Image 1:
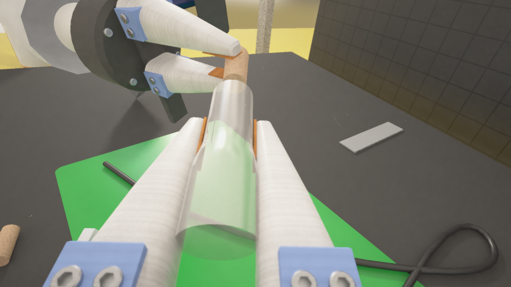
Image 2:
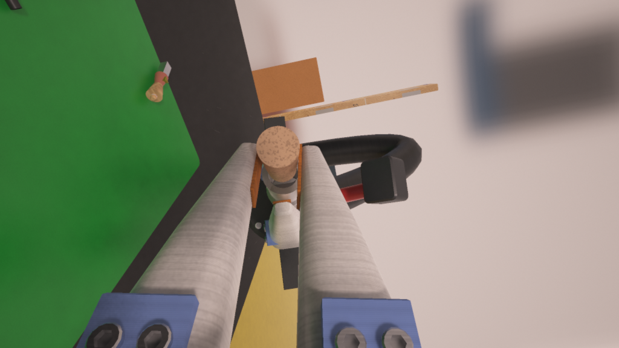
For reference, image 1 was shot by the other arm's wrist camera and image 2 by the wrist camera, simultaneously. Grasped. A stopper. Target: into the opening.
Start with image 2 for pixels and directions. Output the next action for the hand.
It's lined up and straight, so push it straight in.
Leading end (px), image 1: (234, 84)
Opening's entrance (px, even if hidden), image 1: (233, 97)
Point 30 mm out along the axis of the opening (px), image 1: (236, 66)
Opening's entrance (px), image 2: (283, 173)
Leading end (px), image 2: (282, 167)
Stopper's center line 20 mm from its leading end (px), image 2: (279, 155)
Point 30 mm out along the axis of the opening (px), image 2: (280, 156)
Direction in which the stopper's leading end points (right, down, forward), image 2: [-0.05, 0.19, 0.98]
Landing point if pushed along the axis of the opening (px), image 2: (283, 173)
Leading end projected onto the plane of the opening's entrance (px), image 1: (233, 97)
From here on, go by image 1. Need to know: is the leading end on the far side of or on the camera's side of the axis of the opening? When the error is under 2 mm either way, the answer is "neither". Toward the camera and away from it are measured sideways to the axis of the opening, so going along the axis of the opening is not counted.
neither
